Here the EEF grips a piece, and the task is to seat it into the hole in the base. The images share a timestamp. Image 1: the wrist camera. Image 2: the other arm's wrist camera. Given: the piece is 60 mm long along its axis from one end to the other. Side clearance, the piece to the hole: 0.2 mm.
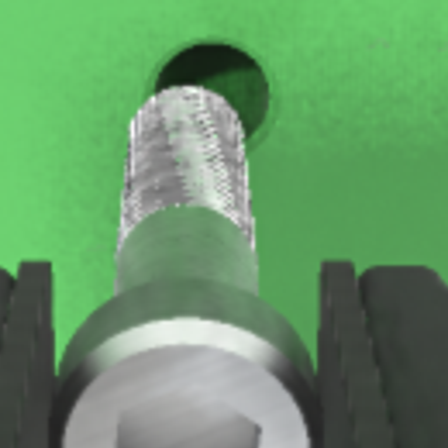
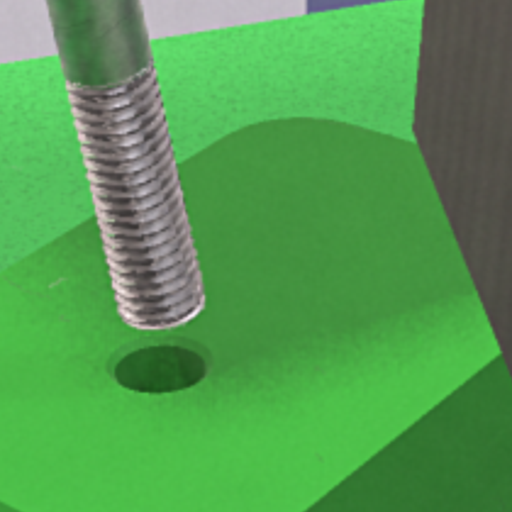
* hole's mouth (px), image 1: [211, 101]
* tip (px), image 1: [186, 140]
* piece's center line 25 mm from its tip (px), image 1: [186, 239]
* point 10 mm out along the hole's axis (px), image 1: [214, 148]
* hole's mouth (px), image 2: [159, 363]
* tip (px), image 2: [162, 307]
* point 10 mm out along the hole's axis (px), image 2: [153, 286]
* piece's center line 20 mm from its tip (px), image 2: [128, 155]
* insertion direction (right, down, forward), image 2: [0.11, 0.93, 0.35]
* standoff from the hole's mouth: 9 mm
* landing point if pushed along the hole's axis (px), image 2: [168, 373]
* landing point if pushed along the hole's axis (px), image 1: [184, 100]
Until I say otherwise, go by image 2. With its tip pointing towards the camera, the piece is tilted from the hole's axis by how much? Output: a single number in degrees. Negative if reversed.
-3.7
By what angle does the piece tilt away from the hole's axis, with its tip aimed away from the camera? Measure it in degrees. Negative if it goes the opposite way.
3.7
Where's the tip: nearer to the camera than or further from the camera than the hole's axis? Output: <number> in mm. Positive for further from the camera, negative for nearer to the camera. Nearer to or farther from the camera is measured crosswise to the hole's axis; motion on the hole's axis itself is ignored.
-2
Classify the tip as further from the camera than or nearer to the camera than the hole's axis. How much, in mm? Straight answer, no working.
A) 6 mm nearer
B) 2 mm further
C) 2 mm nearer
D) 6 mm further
C
